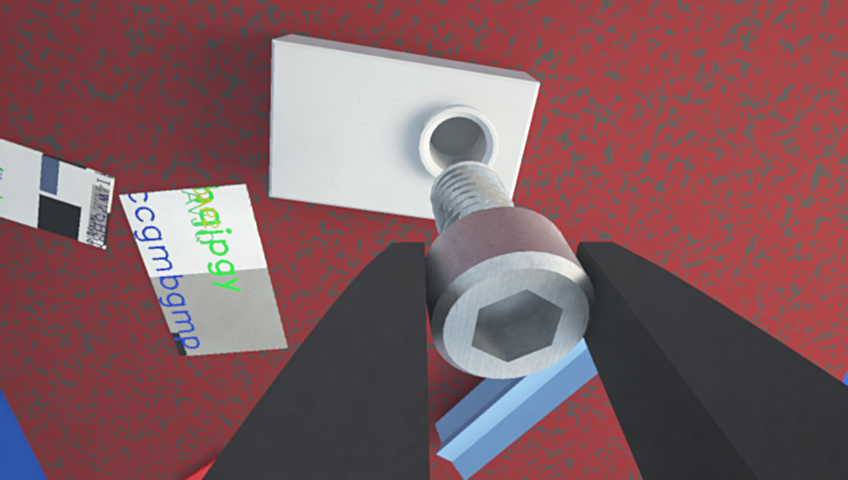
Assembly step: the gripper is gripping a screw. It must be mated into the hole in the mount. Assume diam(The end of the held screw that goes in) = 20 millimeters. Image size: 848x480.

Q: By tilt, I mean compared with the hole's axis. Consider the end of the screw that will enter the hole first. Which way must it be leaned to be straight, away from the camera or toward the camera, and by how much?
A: Away from the camera, 9°
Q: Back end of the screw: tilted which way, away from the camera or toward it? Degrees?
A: Away from the camera, 9°
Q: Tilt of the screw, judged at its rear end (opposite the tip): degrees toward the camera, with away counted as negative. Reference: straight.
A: -9°
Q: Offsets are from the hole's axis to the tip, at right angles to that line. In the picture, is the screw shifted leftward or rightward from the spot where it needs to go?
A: It's shifted leftward.
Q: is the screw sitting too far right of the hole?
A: no
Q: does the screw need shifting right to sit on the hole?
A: yes
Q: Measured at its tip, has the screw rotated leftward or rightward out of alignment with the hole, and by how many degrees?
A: Leftward, 4°
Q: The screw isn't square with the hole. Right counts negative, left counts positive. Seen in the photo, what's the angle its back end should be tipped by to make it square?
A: 4°
